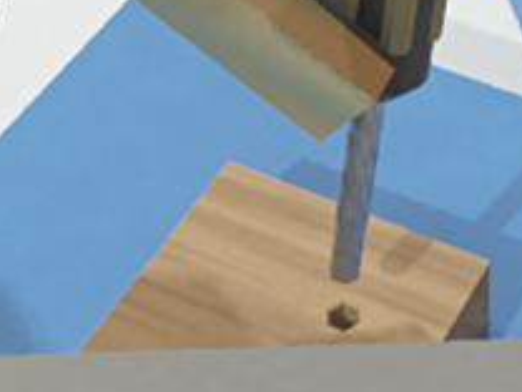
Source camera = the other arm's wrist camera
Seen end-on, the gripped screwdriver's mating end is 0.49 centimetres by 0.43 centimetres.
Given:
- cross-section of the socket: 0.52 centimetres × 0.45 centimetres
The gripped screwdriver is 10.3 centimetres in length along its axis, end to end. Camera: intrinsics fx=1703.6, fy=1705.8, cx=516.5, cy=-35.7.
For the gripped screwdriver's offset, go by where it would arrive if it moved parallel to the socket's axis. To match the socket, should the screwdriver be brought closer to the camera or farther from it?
Closer

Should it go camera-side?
Yes.

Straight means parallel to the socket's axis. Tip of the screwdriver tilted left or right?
Left

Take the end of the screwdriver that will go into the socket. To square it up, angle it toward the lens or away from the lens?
Away from the lens
